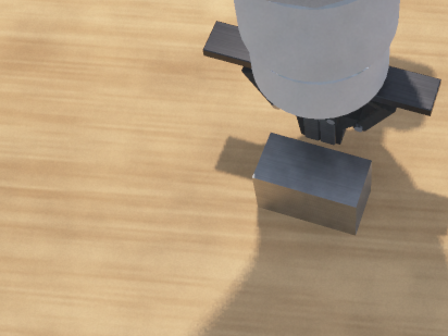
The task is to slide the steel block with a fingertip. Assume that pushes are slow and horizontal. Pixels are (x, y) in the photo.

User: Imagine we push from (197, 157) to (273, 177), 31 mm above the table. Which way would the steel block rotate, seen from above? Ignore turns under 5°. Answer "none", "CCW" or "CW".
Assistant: CCW
